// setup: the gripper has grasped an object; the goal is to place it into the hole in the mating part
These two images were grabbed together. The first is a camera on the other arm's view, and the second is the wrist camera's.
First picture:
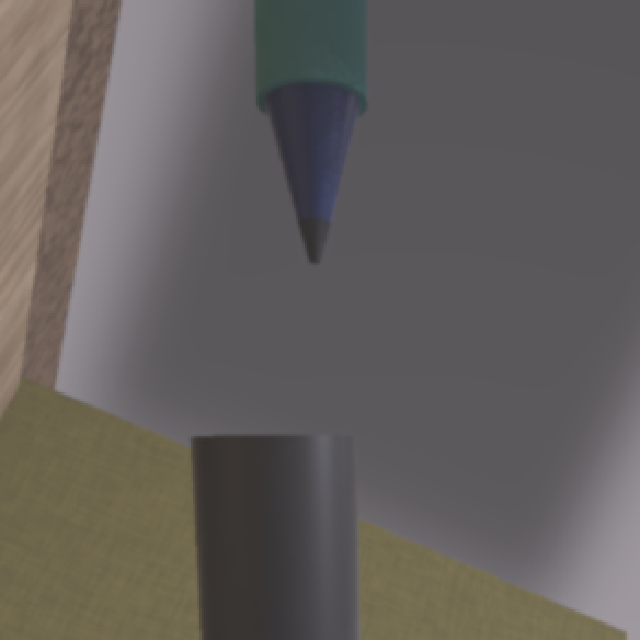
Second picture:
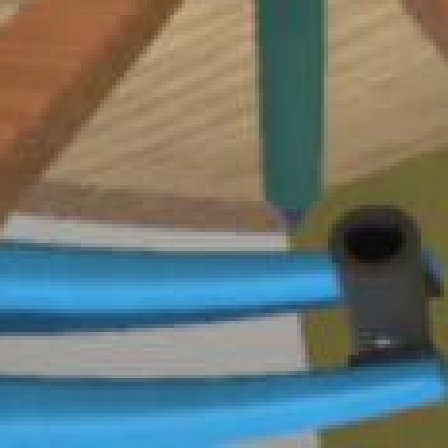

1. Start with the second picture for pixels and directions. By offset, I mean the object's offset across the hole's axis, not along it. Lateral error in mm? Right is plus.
-10.7 mm
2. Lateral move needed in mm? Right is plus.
10.7 mm
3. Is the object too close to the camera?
Yes.
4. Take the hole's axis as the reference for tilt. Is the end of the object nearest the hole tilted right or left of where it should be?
left
